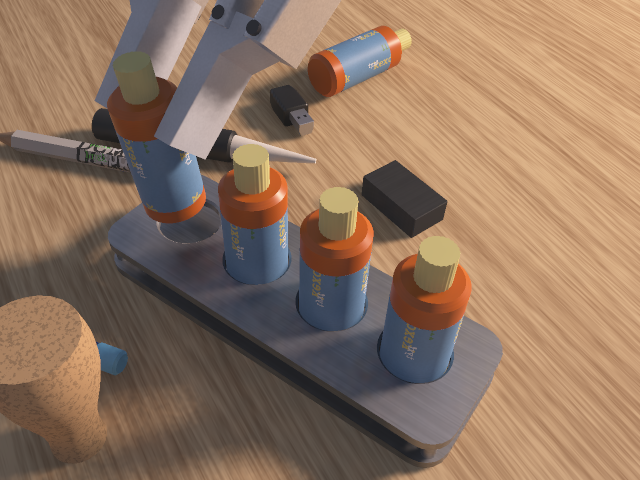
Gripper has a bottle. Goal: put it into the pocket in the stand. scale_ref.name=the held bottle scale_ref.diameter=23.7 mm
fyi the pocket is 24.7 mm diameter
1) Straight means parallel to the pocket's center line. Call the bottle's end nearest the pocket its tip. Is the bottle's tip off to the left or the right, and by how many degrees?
The right, 5°
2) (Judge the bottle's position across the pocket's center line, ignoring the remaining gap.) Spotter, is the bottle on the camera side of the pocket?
Yes
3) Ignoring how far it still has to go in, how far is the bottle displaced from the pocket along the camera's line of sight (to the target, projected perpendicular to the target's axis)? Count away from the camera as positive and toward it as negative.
-2.5 mm
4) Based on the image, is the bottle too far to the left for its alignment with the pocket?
Yes
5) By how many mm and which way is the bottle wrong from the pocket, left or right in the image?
4.2 mm left
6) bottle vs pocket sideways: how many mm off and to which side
4.2 mm, left
